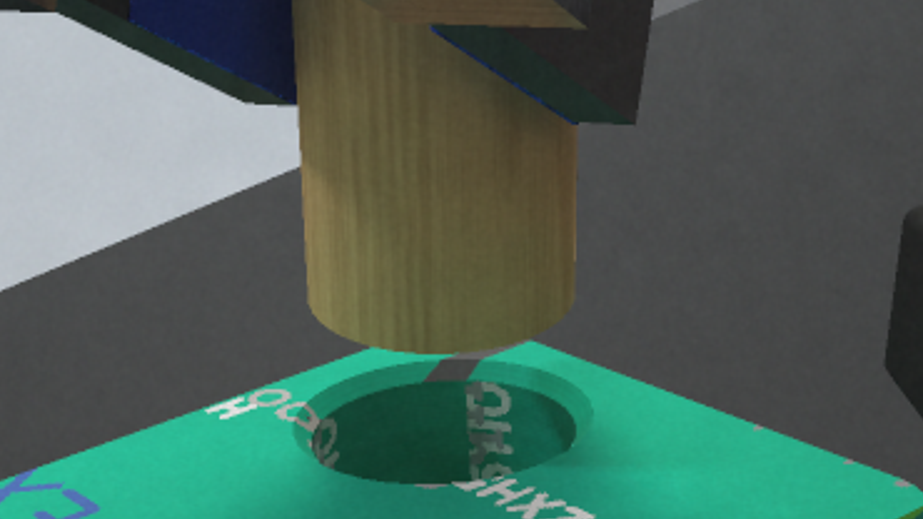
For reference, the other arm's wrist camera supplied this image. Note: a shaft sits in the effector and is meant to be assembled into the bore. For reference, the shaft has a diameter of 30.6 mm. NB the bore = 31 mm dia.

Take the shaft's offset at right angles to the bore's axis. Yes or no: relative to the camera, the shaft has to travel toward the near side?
Yes
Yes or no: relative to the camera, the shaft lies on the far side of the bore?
Yes
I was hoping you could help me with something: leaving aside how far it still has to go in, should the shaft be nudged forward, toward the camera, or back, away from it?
forward
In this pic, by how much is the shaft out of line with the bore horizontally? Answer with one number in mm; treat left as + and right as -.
-0.8 mm
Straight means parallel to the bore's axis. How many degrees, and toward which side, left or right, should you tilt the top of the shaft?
2 degrees, left
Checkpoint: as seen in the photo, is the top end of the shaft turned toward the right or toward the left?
right
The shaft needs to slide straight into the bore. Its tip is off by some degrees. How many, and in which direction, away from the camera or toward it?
6 degrees, away from the camera.
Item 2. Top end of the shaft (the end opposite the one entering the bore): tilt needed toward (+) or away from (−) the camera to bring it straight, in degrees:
-6°
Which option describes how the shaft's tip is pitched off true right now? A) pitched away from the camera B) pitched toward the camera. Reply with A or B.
A
